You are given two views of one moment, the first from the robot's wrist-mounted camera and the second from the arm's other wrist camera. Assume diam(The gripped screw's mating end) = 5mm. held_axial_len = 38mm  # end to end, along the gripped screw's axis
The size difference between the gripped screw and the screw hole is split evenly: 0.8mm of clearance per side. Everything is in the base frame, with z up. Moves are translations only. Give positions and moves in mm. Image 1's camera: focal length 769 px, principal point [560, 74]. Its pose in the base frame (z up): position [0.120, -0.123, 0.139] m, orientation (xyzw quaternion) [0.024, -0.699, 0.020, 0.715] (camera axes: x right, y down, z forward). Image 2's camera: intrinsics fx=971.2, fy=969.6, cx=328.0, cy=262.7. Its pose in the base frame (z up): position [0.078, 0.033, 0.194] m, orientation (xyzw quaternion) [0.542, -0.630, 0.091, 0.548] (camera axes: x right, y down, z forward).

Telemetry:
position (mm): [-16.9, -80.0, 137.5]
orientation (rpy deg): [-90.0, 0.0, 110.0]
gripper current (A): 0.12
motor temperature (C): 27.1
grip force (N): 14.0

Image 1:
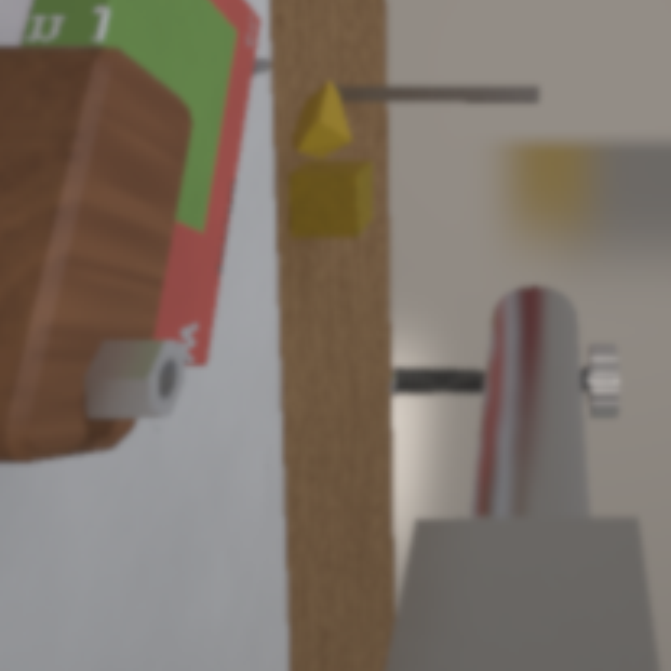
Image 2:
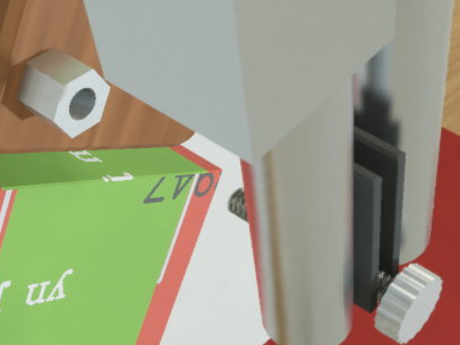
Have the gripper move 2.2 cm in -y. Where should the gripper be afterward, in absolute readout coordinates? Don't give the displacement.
[-16.9, -102.0, 137.5]

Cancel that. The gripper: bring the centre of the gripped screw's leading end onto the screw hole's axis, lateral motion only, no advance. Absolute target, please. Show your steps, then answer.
Now at [-16.9, -80.0, 137.5]
Move by [0.1, -0.5, 0.0]
x: -16.9 + 0.1 = -16.8
y: -80.0 - 0.5 = -80.5
z: 137.5 + 0.0 = 137.5
Final answer: [-16.8, -80.5, 137.5]

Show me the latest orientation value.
[-90.0, 0.0, 110.0]
